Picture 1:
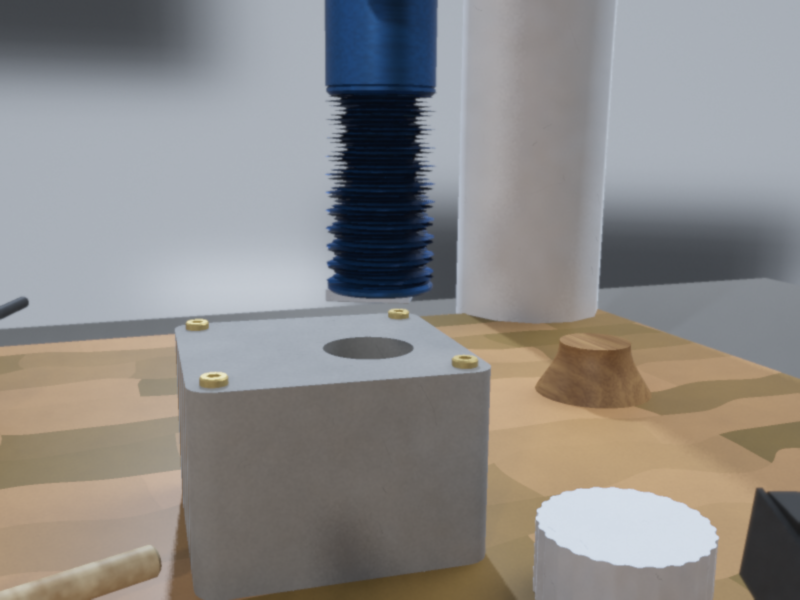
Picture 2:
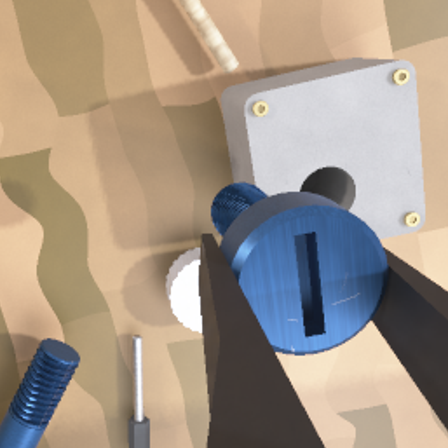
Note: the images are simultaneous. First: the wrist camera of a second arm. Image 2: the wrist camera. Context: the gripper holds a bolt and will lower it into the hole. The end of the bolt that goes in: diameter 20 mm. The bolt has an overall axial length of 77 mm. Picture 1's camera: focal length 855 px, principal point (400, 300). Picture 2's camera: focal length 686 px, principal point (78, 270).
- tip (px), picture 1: (379, 289)
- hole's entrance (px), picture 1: (368, 347)
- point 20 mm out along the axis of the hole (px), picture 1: (368, 261)
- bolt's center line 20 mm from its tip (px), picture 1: (380, 179)
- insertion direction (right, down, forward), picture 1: [-0.01, 0.98, 0.20]
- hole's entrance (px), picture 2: (327, 194)
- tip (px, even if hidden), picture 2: (238, 209)
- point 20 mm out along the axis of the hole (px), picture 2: (347, 206)
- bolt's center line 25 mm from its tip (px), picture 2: (256, 228)
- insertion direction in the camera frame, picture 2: [0.00, -0.31, 0.95]
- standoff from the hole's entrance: 20.6 mm
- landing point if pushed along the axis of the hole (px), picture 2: (226, 196)
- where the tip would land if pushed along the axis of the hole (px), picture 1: (379, 397)

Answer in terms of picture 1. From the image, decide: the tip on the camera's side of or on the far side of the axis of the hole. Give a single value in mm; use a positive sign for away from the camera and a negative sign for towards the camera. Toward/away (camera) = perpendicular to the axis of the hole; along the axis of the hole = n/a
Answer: -37.3

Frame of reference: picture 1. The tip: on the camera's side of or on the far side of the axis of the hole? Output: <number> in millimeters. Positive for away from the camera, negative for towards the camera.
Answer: -37.3

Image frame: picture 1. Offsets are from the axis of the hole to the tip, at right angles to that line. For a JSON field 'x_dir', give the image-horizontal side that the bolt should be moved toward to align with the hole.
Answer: left

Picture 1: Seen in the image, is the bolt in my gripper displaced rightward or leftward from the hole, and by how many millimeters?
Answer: Rightward, 2.3 mm
